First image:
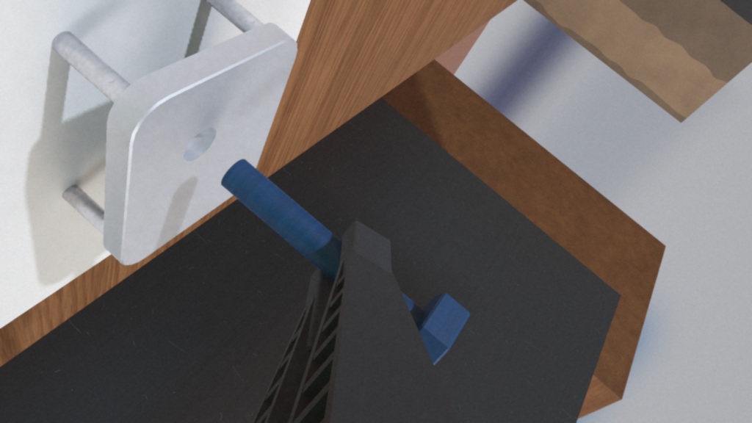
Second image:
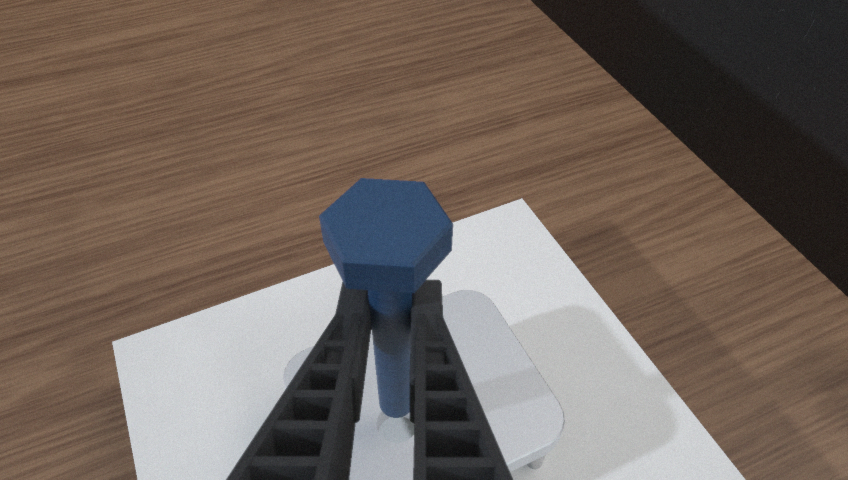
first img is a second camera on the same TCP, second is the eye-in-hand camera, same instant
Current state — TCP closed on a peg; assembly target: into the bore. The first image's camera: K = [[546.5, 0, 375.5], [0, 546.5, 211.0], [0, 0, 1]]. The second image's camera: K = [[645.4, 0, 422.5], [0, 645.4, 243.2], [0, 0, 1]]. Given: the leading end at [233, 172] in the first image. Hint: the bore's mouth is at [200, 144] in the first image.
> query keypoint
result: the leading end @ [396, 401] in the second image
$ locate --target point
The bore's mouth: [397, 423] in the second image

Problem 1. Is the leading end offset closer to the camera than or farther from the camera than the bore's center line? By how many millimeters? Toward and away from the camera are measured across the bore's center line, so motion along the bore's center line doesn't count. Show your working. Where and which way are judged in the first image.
The first image: leading end at [233, 172], bore at [200, 144]
The second image: leading end at [396, 401], bore at [397, 423]
Let g be the gap along the axis, d the offset away from the first image's camera, and s the offset downward in the first image
s ≈ -0.2 mm
In the first image it looks 9.8 mm out along the axis: 0.92 g + 0.4 d = 9.8
In the second image it looks 5.0 mm out along the axis: 0.42 g + 0.75 d - 0.51 s = 5.0
Solving: g = 10.3 mm, d = 0.7 mm
So: farther, 0.7 mm
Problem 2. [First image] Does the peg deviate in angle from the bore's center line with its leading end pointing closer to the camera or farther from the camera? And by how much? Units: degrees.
closer, 1°
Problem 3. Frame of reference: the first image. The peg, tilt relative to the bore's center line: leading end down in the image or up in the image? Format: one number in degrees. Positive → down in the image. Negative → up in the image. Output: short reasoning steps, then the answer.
Leading end at [233, 172]
50 mm back along its center line: [394, 309]
If it were straight, that would be at [392, 311]
The difference has a component of 2.7 px up in the image
At about 4.36 px/mm, that's 2.7 / 4.36 = 0.6 mm
Its back end leans asin(0.6 / 50) = 1° that way, so its leading end points down in the image
So: +1
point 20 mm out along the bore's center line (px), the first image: [261, 198]
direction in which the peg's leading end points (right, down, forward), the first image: [-0.76, -0.64, 0.08]
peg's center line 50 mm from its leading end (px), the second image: [388, 269]
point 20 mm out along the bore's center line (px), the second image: [394, 385]
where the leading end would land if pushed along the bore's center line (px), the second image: [397, 421]
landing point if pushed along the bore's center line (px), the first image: [201, 144]
